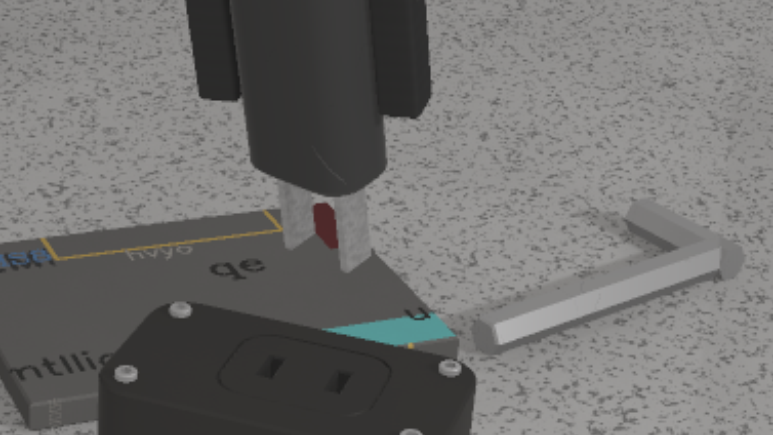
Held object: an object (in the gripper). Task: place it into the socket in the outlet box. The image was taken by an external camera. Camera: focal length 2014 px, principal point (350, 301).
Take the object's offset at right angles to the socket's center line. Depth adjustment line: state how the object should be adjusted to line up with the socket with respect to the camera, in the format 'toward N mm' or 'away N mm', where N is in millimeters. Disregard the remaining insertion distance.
away 2.0 mm

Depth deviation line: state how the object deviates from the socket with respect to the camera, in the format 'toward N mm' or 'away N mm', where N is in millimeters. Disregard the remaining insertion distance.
toward 2.0 mm

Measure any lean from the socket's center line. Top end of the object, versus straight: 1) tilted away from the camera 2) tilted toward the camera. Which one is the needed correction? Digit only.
1

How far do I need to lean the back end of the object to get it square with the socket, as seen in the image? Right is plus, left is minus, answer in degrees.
8.8°

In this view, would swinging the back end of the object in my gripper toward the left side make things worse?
Yes

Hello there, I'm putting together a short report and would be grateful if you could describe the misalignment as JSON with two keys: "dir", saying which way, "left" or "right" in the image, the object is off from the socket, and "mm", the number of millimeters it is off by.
{"dir": "right", "mm": 2.5}

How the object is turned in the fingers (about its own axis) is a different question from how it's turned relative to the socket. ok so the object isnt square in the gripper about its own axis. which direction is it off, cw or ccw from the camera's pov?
cw

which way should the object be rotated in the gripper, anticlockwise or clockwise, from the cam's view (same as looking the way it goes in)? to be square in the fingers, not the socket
anticlockwise

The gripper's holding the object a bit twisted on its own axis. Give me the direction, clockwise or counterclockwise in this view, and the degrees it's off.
Clockwise, 22.0°

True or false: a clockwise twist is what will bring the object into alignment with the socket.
False

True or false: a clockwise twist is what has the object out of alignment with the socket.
True
